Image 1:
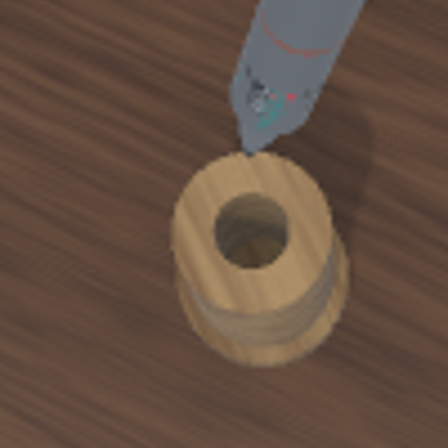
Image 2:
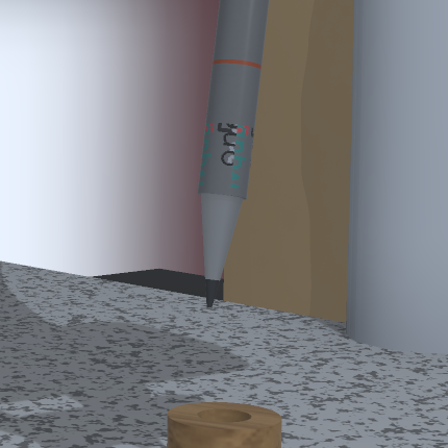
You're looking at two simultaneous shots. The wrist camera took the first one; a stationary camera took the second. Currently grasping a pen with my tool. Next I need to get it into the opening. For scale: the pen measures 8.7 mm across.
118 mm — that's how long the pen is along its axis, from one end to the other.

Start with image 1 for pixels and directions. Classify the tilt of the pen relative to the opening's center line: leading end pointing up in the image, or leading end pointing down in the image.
Down
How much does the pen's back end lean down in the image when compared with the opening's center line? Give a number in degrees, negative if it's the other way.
-4
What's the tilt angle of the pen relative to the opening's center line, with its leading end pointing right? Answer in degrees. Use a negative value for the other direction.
-10
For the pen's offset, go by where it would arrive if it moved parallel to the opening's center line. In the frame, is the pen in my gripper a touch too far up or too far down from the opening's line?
up
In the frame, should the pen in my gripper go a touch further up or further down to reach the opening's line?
down
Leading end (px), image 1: (247, 154)
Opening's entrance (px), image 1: (251, 230)
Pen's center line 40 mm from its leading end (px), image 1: (301, 23)
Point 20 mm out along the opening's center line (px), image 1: (242, 194)
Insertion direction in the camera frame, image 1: [0.06, 0.40, 0.91]
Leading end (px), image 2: (209, 307)
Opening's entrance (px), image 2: (224, 415)
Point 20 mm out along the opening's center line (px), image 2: (226, 302)
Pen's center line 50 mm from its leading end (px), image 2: (241, 29)
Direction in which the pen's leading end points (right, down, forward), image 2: [-0.12, 0.99, -0.06]
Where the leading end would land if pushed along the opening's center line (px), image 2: (207, 409)
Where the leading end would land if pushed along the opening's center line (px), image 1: (254, 190)
